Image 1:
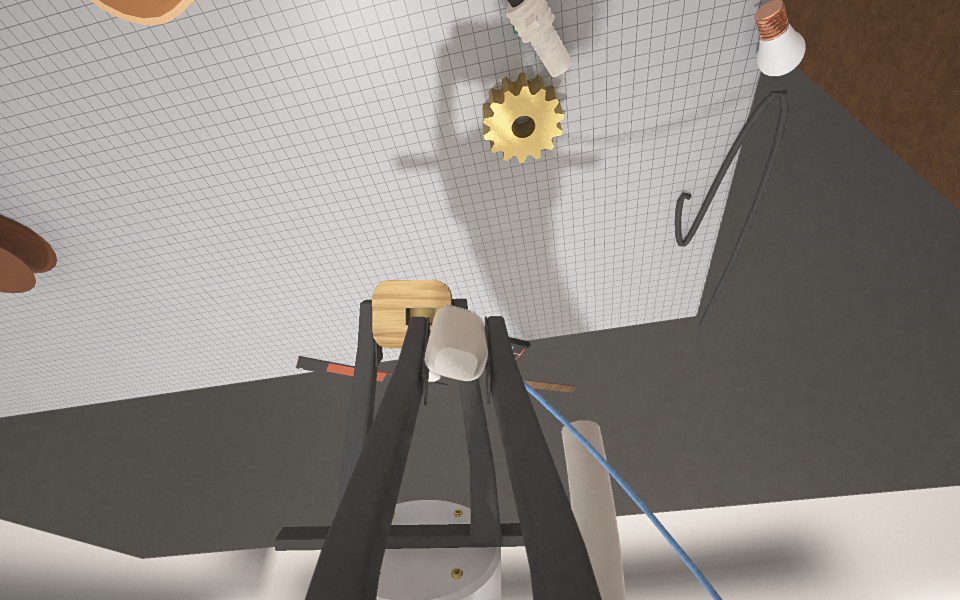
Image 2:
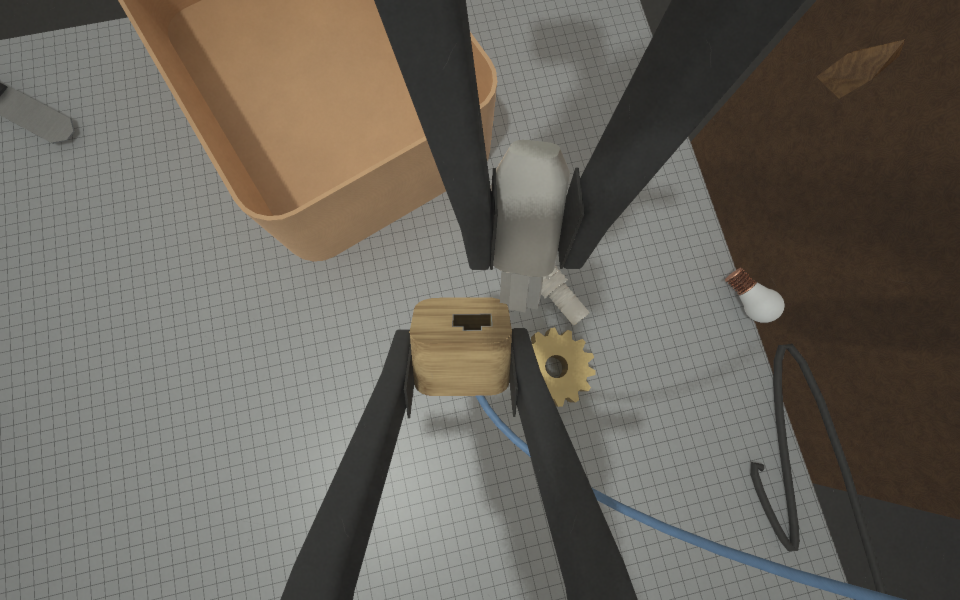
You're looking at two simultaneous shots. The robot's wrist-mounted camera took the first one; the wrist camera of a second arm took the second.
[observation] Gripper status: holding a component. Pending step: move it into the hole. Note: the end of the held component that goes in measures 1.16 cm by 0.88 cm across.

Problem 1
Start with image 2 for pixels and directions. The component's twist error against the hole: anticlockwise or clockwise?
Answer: The twist error is clockwise.
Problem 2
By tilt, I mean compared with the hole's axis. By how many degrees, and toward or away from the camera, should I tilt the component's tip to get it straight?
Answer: 13 degrees, toward the camera.
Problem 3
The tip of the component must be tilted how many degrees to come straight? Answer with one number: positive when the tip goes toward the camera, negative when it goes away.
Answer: +13°
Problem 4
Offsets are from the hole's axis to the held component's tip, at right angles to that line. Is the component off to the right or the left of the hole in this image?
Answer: The right
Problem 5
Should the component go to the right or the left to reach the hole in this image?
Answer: The left
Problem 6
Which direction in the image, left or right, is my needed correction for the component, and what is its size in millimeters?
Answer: Left, 14.8 mm
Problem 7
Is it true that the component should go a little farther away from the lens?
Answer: No
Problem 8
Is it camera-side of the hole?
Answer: No.
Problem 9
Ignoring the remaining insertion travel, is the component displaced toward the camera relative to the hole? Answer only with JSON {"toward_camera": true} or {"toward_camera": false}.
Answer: {"toward_camera": false}
